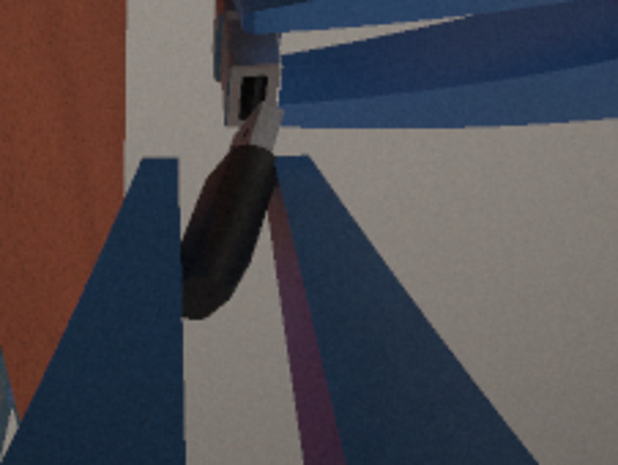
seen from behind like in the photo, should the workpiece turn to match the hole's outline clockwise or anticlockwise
anticlockwise
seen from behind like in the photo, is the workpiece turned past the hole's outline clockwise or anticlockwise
clockwise
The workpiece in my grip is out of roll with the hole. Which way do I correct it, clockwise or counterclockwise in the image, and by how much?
Counterclockwise, by 21.6°.
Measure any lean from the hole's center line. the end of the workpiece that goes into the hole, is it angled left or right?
right
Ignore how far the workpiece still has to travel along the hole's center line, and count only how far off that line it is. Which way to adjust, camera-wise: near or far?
Far.
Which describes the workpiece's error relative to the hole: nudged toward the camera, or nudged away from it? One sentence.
It's nudged toward the camera.
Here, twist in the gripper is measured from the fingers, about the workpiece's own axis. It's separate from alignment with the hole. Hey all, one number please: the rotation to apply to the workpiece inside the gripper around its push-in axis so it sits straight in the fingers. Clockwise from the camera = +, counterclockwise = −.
-21.4°
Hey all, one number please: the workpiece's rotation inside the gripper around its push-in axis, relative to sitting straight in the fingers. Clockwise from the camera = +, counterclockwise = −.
21.4°
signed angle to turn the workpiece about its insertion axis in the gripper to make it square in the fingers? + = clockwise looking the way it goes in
-21.4°
